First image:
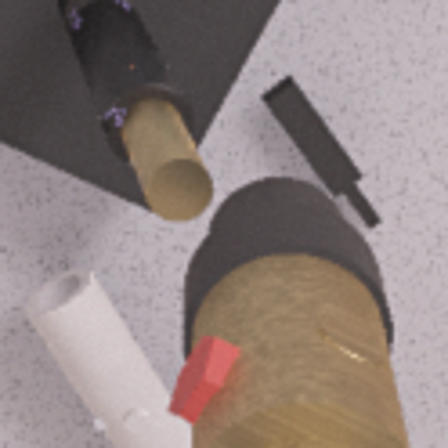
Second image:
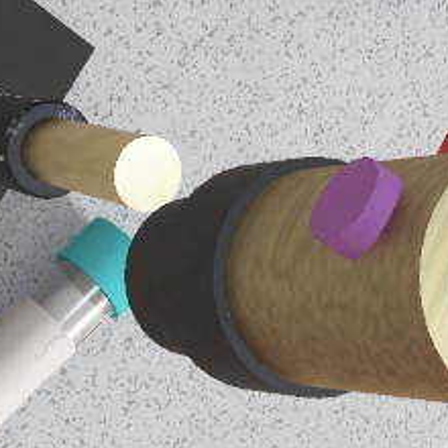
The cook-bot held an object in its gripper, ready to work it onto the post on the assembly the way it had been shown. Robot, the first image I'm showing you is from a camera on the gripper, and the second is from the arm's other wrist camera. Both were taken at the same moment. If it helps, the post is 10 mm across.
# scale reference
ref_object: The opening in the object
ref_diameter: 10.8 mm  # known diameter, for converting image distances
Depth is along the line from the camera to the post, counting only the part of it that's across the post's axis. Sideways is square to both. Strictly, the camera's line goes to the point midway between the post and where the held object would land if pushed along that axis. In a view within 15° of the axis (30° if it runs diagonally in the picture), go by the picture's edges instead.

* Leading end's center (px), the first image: (277, 241)
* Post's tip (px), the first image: (180, 191)
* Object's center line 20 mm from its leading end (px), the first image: (284, 309)
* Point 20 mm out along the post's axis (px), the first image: (204, 242)
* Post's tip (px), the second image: (148, 174)
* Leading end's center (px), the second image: (195, 276)
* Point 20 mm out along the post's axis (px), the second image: (228, 194)
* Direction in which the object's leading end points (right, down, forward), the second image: [-0.40, 0.04, 0.91]
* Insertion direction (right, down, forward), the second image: [-0.44, -0.14, 0.89]
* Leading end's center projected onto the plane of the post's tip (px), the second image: (129, 253)
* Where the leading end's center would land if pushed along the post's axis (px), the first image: (251, 197)
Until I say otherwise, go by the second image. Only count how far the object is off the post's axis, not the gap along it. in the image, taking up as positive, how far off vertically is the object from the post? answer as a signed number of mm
-11 mm
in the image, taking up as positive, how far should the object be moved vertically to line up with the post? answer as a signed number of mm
+11 mm
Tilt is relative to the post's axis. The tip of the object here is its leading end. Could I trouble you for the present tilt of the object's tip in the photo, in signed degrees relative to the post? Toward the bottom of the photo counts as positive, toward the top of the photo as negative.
+9°
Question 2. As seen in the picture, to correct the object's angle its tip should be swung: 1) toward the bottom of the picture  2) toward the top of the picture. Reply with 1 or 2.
2
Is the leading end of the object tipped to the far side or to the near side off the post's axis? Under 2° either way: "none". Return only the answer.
Far side
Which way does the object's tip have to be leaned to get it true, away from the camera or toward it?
Toward
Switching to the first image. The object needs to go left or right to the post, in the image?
Left
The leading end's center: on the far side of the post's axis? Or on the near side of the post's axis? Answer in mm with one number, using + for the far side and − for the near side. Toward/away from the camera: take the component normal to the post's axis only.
6
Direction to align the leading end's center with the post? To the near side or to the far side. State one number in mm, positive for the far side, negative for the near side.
-6
